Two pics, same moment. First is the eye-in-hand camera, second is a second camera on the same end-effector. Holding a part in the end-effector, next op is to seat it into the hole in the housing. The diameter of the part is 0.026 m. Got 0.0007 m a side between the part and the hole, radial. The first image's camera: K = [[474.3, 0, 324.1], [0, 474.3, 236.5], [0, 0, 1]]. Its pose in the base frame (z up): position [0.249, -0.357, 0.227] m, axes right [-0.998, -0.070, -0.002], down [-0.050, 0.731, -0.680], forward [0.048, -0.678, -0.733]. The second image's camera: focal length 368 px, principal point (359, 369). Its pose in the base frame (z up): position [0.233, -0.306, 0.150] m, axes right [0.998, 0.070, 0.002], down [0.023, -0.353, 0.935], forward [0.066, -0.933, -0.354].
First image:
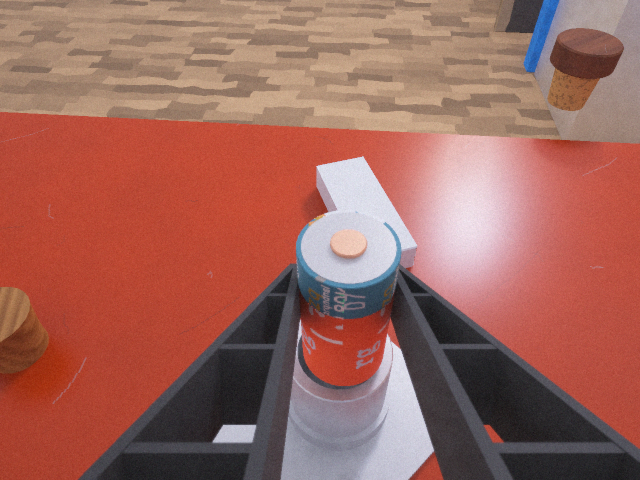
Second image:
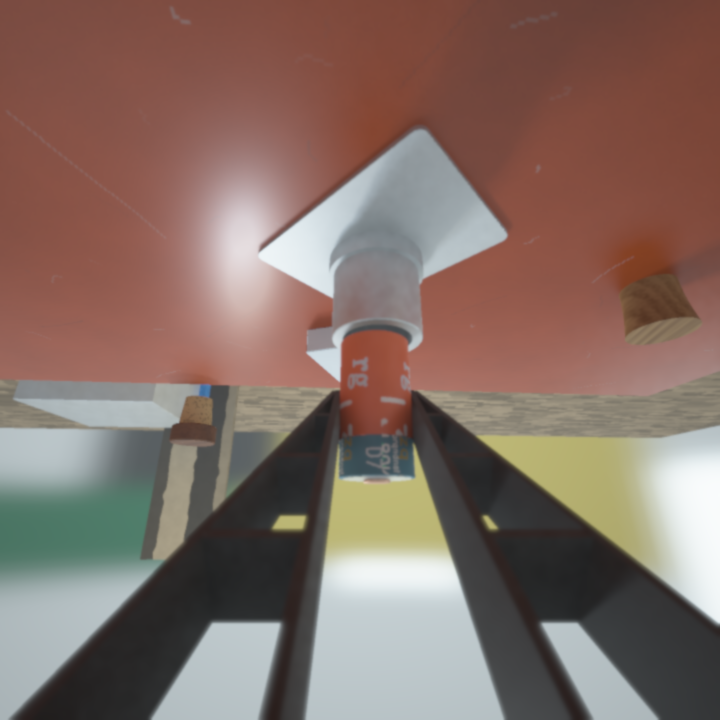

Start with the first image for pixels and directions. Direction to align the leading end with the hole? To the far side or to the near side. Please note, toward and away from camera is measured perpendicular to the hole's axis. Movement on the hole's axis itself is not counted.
far side
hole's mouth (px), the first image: (339, 349)
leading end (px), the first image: (343, 348)
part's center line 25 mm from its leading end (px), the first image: (345, 304)
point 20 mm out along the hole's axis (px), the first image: (340, 315)
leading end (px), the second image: (374, 344)
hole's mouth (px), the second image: (377, 340)
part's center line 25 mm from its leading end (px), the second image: (375, 407)
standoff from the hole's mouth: 2.0 mm
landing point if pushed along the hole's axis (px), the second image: (374, 339)
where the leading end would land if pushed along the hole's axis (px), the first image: (343, 351)
